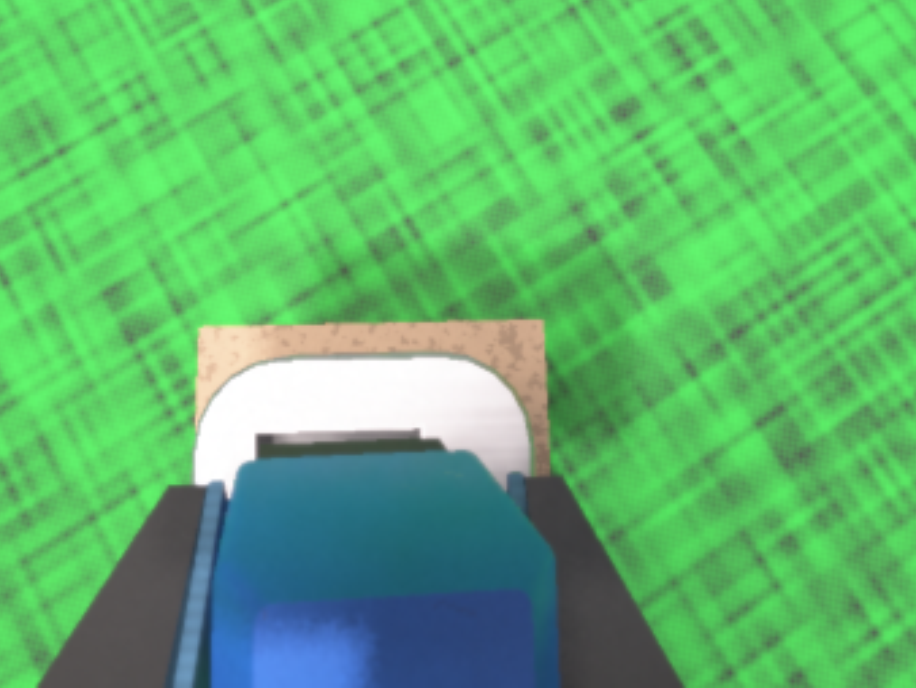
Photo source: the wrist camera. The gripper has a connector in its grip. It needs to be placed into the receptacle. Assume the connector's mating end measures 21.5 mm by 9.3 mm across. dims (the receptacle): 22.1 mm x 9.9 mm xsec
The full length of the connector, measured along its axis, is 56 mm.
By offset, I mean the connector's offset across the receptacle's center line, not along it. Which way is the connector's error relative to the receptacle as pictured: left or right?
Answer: Right
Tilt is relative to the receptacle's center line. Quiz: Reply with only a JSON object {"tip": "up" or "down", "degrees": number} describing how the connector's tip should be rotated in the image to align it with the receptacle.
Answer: {"tip": "down", "degrees": 6}
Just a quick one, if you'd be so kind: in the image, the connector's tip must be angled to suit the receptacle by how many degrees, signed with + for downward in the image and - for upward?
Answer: +6°
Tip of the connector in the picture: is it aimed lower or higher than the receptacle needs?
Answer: higher
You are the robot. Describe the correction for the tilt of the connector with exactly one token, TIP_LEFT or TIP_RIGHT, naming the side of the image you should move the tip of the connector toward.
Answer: TIP_RIGHT
